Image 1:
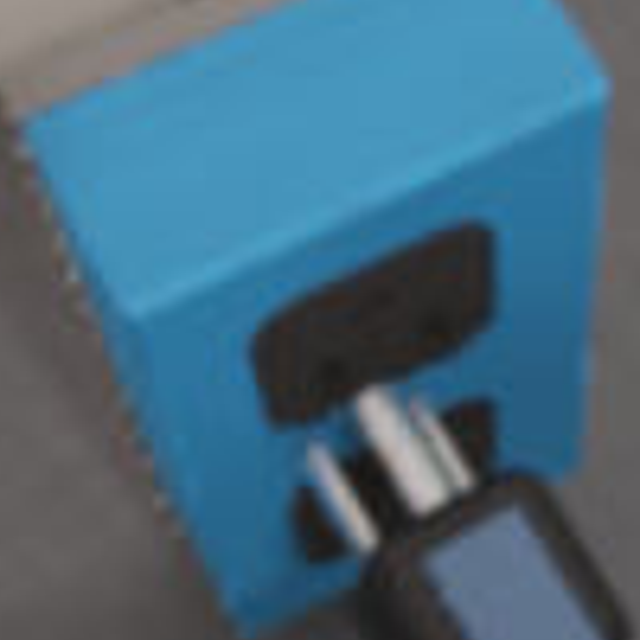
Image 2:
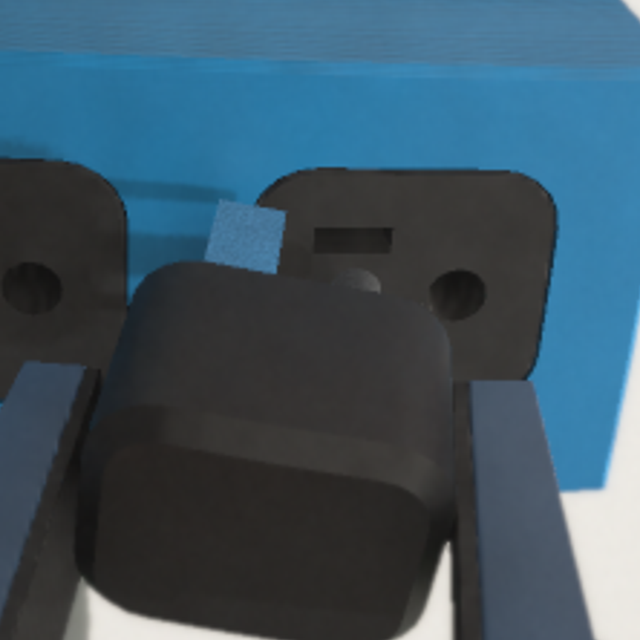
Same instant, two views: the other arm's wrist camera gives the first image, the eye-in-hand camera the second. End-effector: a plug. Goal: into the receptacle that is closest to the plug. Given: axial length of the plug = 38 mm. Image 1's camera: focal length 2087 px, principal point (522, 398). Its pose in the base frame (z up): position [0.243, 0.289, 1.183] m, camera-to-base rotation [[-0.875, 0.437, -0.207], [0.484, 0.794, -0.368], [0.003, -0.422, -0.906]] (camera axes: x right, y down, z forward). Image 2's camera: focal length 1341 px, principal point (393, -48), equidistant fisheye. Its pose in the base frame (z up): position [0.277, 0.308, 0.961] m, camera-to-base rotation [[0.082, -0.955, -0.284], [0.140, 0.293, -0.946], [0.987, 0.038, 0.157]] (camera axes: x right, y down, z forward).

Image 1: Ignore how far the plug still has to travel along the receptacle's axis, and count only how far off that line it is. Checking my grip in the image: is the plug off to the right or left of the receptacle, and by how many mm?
Left, 5.8 mm
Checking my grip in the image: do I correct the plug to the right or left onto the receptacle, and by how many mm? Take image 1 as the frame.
Right, 5.8 mm
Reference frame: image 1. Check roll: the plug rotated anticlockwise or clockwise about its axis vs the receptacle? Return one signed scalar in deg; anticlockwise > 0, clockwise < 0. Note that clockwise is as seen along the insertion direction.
-6
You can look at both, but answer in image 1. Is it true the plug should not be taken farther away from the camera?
Yes
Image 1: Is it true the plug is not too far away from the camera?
No
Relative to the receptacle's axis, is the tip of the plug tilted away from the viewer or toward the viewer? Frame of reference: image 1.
toward
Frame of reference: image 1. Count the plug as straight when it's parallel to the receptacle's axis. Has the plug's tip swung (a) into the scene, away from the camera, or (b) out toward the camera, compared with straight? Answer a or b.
b
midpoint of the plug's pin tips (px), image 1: (363, 412)
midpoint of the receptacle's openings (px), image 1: (377, 331)
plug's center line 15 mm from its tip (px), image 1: (431, 526)
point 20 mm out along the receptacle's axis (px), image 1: (466, 482)
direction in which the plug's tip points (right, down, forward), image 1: [-0.51, -0.83, 0.22]
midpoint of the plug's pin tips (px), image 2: (295, 275)
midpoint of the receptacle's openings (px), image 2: (399, 296)
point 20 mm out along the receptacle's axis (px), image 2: (432, 413)
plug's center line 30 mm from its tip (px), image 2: (266, 481)
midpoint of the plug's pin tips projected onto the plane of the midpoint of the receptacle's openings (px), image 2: (293, 260)
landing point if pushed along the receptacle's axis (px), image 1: (351, 391)
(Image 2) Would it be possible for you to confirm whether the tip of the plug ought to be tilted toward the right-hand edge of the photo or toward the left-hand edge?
It ought to be tilted toward the left-hand edge.
